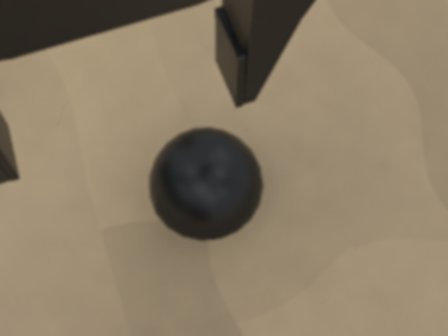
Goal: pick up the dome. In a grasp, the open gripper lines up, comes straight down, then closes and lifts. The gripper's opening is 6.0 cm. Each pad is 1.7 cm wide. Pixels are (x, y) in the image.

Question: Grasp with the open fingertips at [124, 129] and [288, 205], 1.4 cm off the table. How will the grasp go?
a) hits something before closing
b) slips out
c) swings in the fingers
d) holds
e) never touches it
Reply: b
